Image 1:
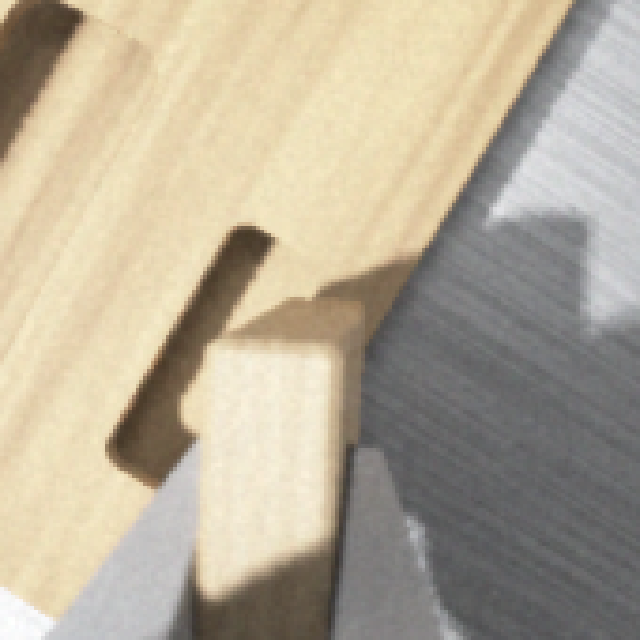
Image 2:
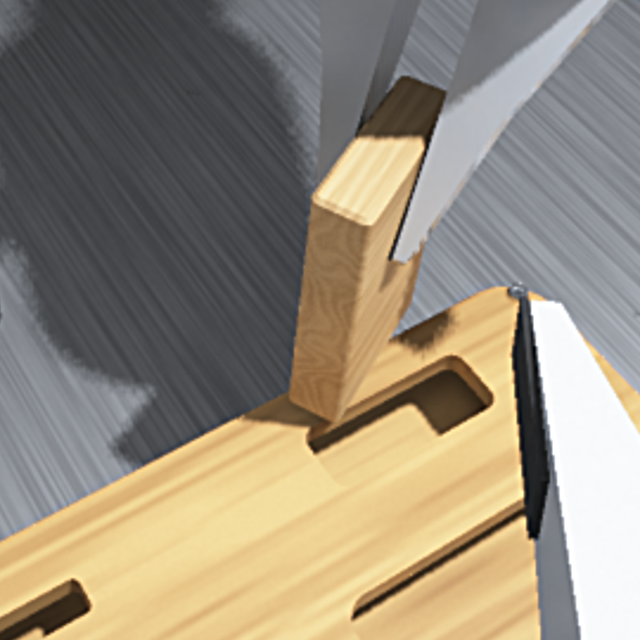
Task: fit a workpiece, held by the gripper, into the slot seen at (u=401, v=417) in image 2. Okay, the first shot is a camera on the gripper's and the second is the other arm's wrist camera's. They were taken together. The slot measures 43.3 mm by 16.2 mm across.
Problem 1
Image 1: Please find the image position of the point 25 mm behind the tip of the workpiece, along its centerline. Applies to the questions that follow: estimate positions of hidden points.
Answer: (302, 465)
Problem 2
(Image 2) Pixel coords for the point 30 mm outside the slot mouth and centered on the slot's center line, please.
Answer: (420, 338)
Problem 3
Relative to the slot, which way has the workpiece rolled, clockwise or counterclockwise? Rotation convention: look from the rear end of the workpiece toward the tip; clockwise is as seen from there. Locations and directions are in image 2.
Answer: Counterclockwise
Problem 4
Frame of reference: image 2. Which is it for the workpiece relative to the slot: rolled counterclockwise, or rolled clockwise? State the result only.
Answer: Counterclockwise
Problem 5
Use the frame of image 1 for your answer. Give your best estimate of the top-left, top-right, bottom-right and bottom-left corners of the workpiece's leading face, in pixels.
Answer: (288, 303), (359, 307), (344, 556), (276, 550)
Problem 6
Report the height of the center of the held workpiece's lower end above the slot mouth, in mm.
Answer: 3
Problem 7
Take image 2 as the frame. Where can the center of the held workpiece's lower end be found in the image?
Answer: (351, 349)
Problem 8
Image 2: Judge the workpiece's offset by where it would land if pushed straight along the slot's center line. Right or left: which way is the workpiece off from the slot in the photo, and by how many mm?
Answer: Left, 14 mm
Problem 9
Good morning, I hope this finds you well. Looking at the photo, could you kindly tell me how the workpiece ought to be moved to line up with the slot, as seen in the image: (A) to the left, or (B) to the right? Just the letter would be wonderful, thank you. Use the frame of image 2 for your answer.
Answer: B
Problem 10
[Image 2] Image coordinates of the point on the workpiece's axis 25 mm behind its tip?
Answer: (363, 281)
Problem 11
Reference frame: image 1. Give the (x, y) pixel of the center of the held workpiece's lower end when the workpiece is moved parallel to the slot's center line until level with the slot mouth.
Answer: (318, 428)
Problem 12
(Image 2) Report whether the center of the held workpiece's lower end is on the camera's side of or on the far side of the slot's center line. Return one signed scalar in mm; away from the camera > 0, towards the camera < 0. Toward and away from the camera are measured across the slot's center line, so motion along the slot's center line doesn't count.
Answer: 13
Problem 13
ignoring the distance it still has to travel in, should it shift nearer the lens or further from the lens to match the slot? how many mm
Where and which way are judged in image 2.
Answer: nearer the lens, 13 mm
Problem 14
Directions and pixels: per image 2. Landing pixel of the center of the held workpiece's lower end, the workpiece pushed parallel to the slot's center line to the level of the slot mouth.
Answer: (350, 356)
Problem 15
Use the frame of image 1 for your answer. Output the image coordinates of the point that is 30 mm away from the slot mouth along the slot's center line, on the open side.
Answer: (171, 392)
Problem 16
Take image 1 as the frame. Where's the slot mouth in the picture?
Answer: (210, 365)
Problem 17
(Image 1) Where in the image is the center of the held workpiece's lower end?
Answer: (317, 431)
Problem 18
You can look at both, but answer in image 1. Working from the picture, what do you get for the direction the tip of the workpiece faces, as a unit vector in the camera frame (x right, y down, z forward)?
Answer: [0.11, -0.11, 0.99]
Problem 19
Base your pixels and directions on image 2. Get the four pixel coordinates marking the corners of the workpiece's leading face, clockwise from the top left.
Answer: (367, 284), (407, 302), (334, 421), (291, 400)
